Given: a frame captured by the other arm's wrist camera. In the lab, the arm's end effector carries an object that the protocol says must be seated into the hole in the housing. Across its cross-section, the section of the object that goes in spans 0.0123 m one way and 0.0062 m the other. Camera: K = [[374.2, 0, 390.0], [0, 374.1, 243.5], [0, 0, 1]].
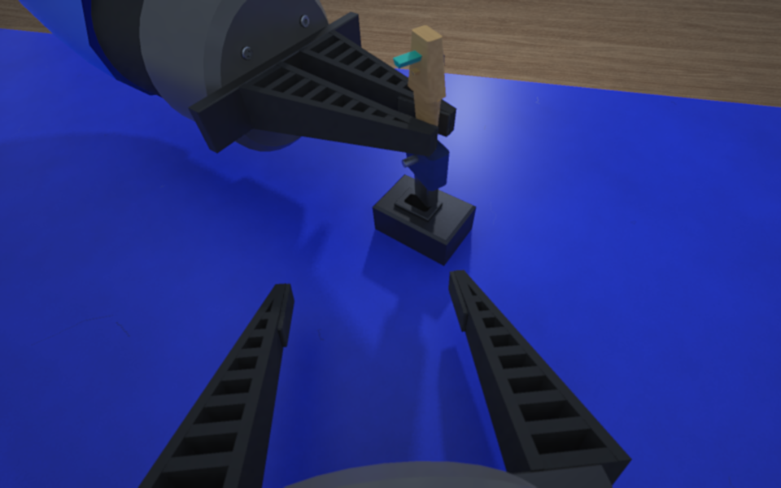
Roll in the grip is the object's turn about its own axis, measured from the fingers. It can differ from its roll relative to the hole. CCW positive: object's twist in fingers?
-27°

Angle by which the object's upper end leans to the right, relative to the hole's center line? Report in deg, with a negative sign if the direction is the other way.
-1

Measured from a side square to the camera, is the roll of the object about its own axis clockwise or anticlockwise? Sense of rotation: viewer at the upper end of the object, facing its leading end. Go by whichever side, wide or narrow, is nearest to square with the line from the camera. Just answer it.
anticlockwise

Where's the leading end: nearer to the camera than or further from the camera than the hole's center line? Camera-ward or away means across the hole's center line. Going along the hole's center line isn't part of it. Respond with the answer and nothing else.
further

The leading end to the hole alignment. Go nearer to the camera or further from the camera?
nearer

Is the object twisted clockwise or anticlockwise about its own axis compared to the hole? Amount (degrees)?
clockwise, 26°

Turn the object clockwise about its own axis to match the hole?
no

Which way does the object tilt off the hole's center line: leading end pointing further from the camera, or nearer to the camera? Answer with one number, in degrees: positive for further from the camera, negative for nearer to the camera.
1

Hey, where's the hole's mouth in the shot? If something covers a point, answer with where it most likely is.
(418, 202)

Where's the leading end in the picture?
(426, 197)

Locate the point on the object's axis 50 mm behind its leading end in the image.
(426, 102)

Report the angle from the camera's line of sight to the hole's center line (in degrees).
43°

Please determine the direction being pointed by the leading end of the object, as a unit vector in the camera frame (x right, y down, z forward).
[0.07, 0.59, 0.80]

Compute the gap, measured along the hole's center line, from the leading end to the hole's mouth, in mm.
0 mm

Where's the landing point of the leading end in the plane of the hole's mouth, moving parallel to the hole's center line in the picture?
(426, 198)

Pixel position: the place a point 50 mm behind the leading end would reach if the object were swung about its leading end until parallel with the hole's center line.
(429, 101)
